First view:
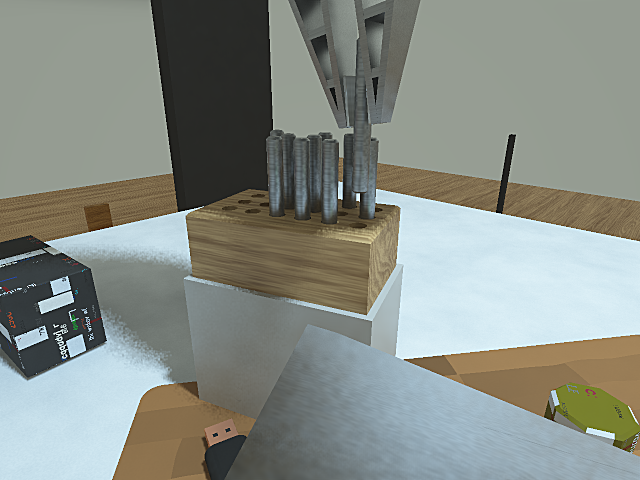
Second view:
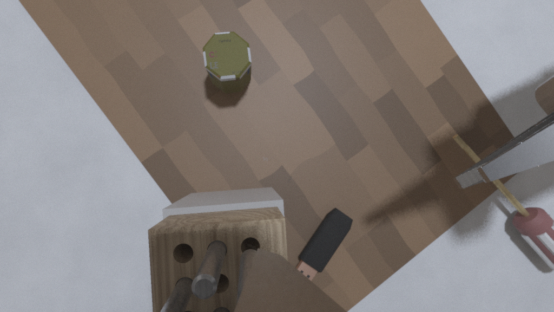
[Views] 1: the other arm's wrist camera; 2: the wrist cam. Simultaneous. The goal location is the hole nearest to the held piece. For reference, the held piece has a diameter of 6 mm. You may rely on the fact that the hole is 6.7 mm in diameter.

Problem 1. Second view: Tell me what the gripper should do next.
It's lined up and straight, so slide it straight in.

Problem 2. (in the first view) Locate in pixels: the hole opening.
(358, 225)

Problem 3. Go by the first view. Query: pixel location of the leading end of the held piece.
(359, 192)

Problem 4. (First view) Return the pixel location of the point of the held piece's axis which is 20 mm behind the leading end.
(362, 134)

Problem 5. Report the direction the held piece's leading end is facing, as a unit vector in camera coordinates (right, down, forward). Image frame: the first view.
[-0.01, 0.93, 0.36]

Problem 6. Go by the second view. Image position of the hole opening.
(250, 247)

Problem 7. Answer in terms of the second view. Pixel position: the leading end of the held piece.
(250, 258)

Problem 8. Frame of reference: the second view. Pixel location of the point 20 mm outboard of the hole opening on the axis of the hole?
(250, 267)

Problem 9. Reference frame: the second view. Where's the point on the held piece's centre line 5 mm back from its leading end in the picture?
(250, 264)

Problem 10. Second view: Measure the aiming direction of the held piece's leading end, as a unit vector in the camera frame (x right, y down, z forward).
[-0.10, 0.02, 1.00]

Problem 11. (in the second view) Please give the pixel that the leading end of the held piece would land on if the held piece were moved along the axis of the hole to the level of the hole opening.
(250, 246)

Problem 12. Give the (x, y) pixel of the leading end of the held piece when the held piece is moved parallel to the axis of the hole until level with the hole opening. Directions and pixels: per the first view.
(358, 225)
